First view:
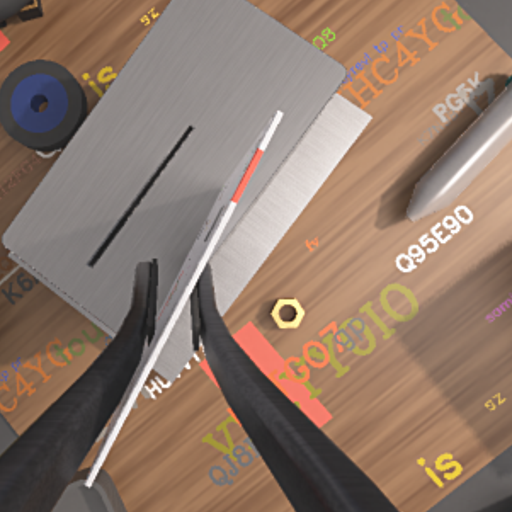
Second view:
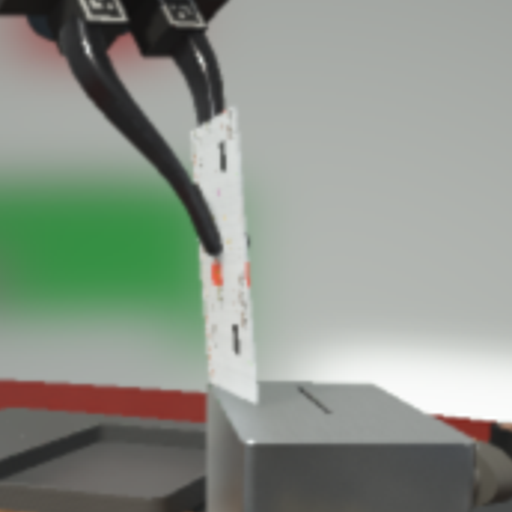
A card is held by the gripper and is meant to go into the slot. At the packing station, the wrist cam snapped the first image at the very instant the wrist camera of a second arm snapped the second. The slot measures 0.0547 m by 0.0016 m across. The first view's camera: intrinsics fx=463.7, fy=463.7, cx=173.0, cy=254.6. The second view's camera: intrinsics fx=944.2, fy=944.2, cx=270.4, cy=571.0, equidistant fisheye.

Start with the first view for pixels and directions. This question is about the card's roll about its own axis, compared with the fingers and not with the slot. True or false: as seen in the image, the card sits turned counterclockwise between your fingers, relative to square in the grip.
False
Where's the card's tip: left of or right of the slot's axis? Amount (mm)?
right, 14.4 mm
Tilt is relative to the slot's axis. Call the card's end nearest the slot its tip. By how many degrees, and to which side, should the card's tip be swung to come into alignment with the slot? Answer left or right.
4 degrees, right
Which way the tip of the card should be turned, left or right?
It should be turned to the right.
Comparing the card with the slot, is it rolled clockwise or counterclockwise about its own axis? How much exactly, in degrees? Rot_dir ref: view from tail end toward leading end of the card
counterclockwise, 9°
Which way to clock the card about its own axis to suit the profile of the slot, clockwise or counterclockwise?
clockwise
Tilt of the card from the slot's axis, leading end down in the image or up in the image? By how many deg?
up, 3°
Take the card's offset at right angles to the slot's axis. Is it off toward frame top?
No
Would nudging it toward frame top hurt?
No
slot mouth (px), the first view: (140, 196)
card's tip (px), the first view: (185, 263)
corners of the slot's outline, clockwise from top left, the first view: (188, 126), (192, 129), (93, 265), (89, 262)
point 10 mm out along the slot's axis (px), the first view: (134, 191)
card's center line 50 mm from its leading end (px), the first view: (183, 278)
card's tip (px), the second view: (231, 392)
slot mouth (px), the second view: (312, 398)
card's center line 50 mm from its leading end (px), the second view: (220, 234)
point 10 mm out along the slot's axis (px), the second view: (313, 366)
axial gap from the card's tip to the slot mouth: 0.6 mm
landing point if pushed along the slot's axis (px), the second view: (231, 394)
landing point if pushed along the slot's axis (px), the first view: (185, 263)
